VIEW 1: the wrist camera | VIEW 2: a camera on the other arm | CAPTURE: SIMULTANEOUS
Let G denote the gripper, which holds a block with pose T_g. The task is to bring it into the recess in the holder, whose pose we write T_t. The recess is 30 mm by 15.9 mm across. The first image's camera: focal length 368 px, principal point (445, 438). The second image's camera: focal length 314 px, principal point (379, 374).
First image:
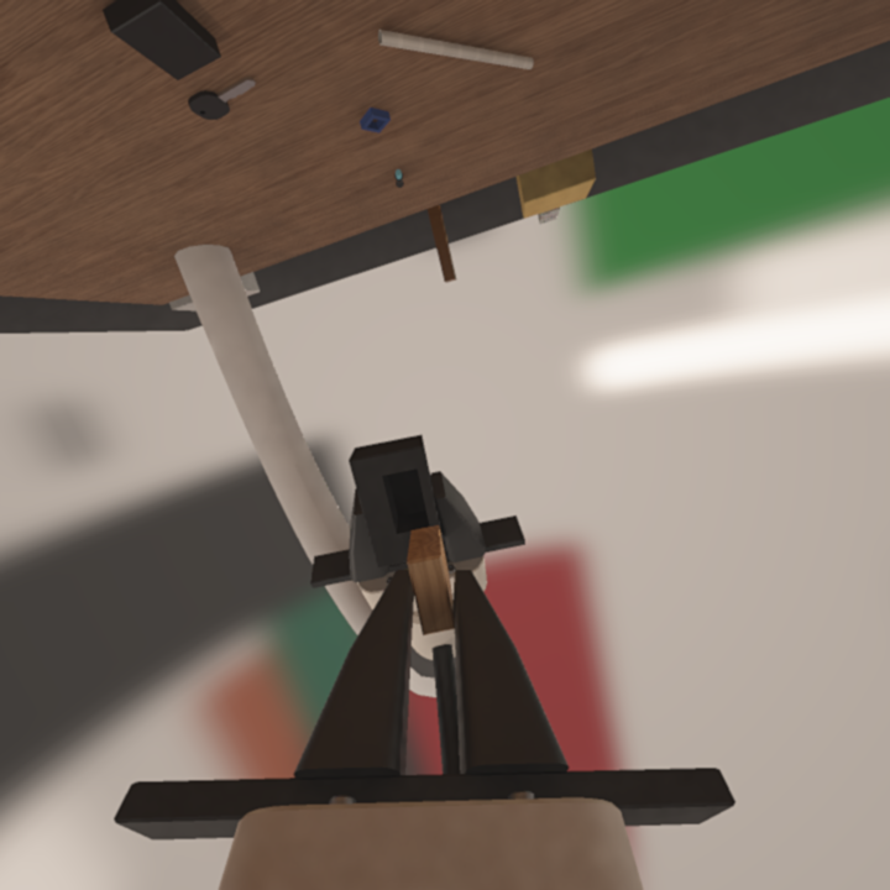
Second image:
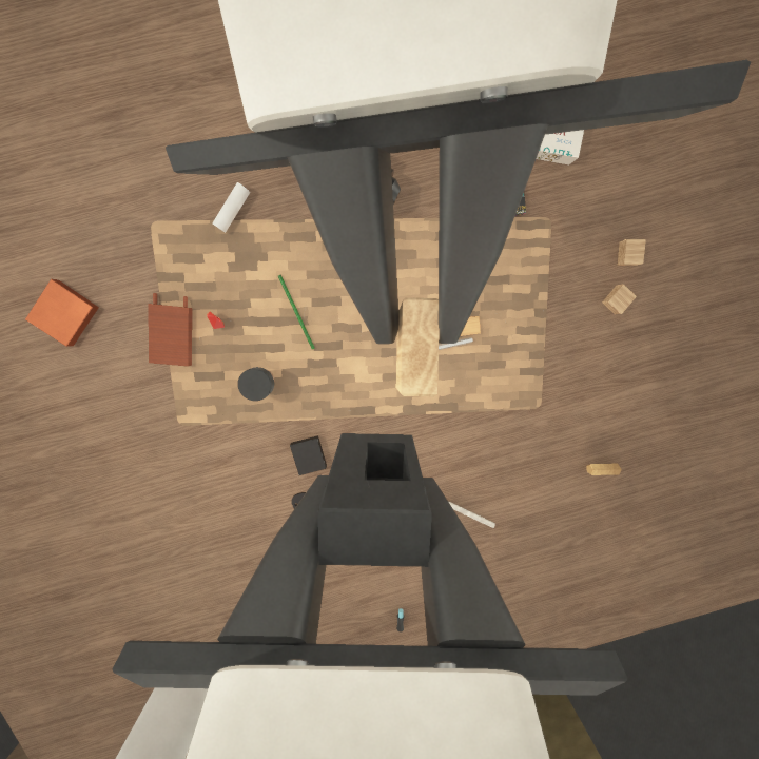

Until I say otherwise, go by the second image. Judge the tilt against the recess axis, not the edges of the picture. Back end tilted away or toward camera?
away
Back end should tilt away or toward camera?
toward
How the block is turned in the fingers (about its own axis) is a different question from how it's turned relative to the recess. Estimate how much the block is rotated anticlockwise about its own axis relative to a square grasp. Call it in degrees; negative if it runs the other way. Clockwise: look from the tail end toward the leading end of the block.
+11
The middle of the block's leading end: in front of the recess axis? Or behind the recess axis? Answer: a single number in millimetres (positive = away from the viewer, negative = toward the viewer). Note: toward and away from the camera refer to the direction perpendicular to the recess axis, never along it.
-10
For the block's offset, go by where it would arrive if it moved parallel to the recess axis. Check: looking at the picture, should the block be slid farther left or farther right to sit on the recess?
Farther left
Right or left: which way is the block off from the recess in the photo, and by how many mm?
Right, 9 mm
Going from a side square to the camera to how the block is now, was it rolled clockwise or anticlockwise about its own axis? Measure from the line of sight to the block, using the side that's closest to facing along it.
anticlockwise
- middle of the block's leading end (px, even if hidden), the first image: (431, 557)
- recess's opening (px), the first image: (406, 502)
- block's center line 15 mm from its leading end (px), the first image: (431, 575)
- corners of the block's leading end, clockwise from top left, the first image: (413, 531), (437, 526), (448, 583), (425, 588)
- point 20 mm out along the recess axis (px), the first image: (405, 524)
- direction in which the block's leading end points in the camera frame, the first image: [-0.04, -0.10, 0.99]
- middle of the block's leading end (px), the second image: (414, 393)
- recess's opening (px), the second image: (386, 459)
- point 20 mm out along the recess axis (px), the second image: (388, 410)
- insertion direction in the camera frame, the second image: [-0.02, 0.98, 0.22]
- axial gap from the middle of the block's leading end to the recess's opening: 30 mm
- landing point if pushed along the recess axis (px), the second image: (410, 474)
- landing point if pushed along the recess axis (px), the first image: (428, 519)
